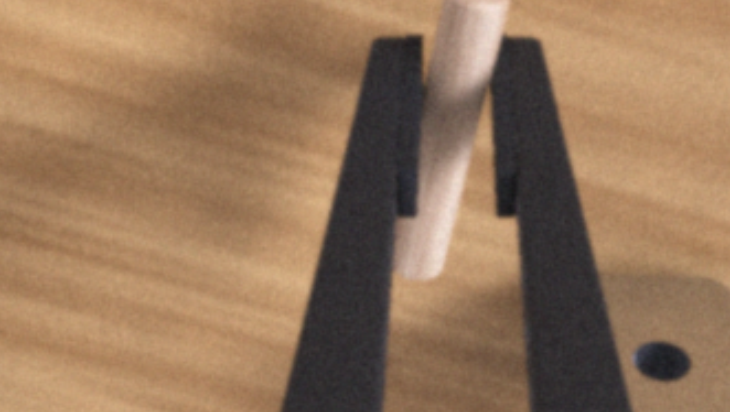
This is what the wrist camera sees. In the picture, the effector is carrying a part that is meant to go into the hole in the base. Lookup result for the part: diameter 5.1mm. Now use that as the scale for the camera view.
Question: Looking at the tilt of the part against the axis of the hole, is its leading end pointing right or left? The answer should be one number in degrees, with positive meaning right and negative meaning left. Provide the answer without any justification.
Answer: -12

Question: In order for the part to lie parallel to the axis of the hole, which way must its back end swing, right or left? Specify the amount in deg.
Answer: Left, 12°
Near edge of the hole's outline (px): (663, 381)
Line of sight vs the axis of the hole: 47°
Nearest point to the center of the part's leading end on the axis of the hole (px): (671, 270)
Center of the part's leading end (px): (413, 264)
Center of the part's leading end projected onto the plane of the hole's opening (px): (415, 354)
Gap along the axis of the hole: 10.5 mm
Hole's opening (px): (661, 361)

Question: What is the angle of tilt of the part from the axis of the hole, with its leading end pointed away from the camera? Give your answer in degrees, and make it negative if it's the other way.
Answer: -1
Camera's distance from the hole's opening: 11.9 cm
